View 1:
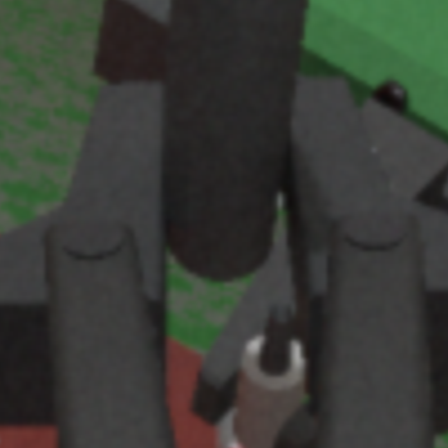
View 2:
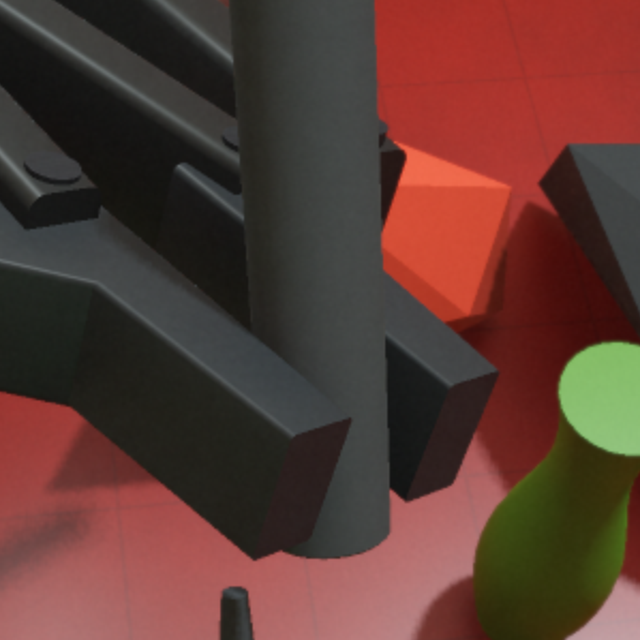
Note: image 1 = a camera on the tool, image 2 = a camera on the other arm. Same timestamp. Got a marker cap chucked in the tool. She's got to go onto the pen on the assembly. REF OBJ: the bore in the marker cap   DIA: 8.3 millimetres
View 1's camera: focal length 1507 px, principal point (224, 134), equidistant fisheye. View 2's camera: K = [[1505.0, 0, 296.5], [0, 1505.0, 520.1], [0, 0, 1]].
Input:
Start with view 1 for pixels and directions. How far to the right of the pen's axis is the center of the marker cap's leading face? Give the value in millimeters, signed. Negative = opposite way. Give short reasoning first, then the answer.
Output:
Leading end at (219, 239), pen at (281, 312)
Gap along the axis ≈ 5.1 mm
Pushed straight on, it lands at (217, 270)
Its miss has a component of 67.2 px to the left
Scale that way ≈ 10.19 px/mm
Offset = 67.2 / 10.19 = 6.6 mm
=> -6.6
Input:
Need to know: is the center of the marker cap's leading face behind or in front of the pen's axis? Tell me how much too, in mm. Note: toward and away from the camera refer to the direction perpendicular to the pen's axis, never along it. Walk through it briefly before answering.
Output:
View 1: leading end at (219, 239), pen at (281, 312)
View 2: leading end at (328, 533), pen at (234, 592)
Let g be the gap along the axis, d the offset away from view 1's camera, and s the offset to the right in view 1
s ≈ -6.6 mm
In view 1 it looks 6.3 mm out along the axis: 0.57 g + 0.82 d + 0.03 s = 6.3
In view 2 it looks 4.5 mm out along the axis: 0.88 g - 0.39 d - 0.26 s = 4.5
Solving: g = 5.1 mm, d = 4.4 mm
=> behind, 4.4 mm
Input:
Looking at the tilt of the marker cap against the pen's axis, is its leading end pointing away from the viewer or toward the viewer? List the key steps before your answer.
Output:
If it were straight, the marker cap would be seen about 37° from end-on
It's seen about 35° from end-on
Its back end leans 37 - 35 = 2° toward the viewer, so its leading end points away from the viewer
=> away
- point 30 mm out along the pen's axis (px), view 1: (307, 105)
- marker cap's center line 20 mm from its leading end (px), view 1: (233, 105)
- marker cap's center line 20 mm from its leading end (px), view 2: (316, 297)
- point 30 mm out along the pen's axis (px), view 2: (219, 238)
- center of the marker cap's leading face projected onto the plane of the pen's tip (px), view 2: (329, 588)
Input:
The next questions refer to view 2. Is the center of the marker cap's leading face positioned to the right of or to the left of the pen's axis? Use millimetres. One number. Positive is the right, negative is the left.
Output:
7.9
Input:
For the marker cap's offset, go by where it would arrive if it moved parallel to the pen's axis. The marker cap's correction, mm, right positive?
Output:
-7.9 mm
